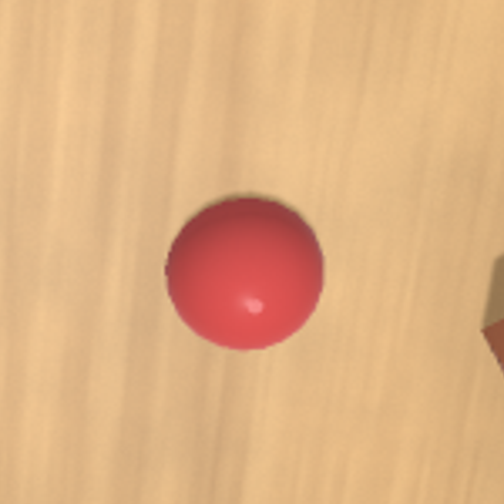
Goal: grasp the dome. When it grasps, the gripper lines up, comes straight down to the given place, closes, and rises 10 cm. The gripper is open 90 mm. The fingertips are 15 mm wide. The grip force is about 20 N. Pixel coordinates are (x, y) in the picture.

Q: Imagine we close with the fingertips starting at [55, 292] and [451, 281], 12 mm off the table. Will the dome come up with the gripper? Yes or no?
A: No
